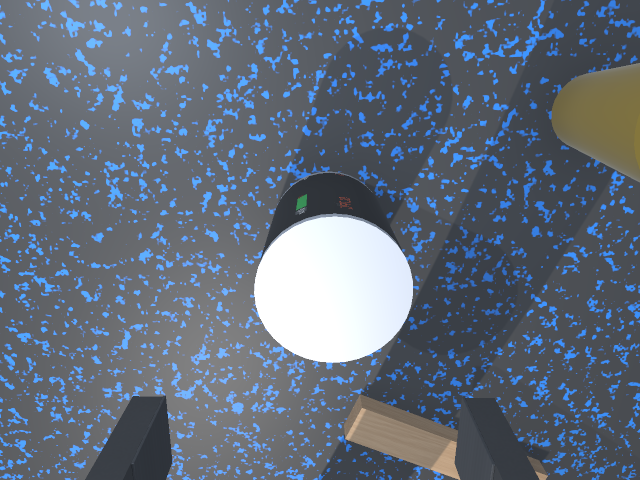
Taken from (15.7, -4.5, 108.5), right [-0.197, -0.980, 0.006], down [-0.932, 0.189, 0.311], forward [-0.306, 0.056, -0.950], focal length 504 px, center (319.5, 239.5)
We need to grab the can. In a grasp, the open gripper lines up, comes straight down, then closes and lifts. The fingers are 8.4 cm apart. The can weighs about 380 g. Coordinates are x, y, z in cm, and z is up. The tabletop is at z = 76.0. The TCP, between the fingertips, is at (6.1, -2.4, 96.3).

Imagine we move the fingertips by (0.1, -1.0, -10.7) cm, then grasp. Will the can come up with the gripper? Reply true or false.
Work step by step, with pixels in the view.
Open fingertips: (249, 279) and (419, 280)
Their height above the table: 9.6 cm
Way in: clear.
The fingers overlap it by 1.4 cm from their tips.
Width at the pads: 7.3 cm
Once gripped, the pads press on it head-on.
Weight: about 380 g
Center of mass: (330, 253), 0.1 cm horizontally from the middle of where it's gripped
The pads can hold that.
Answer: true
